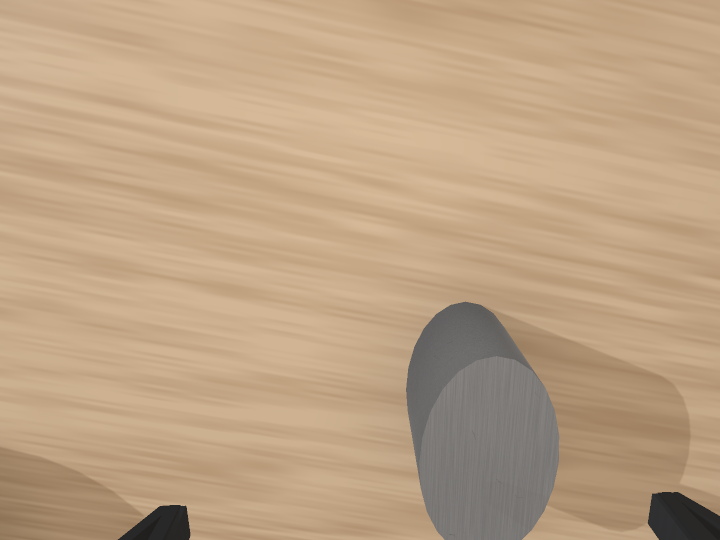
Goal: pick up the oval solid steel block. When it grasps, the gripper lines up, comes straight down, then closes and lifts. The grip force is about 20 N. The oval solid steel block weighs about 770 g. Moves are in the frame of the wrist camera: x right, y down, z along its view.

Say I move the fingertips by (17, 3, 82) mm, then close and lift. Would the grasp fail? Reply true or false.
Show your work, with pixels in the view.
Open fingertips: (313, 419) and (572, 412)
Their height above the table: 16 mm
Way in: clear.
The fingers overlap it by 28 mm from their tips.
Width at the pads: 40 mm
Once gripped, the pads press on it head-on.
Weight: about 770 g
Center of mass: (473, 421), 1 mm horizontally from the middle of where it's gripped
The pads can hold that.
Answer: false

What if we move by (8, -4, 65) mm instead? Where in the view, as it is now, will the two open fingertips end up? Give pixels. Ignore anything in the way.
(278, 412) and (562, 405)

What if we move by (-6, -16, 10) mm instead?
(177, 423) and (598, 411)

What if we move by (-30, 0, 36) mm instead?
(116, 457) and (460, 447)
